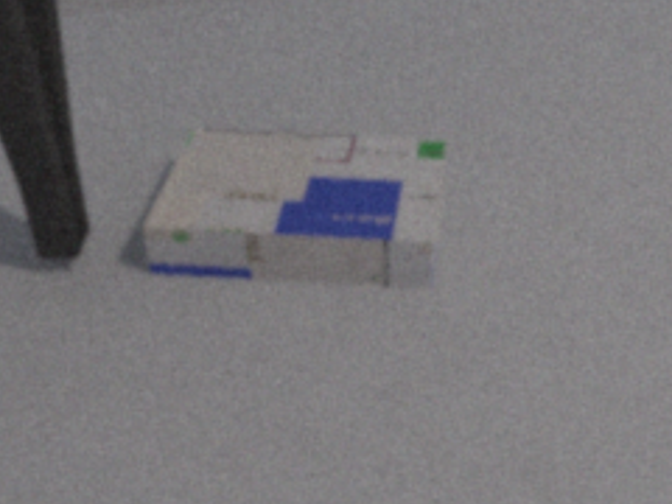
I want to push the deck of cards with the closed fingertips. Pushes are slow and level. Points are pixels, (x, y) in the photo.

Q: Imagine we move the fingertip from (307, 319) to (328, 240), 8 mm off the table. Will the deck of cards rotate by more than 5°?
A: Yes
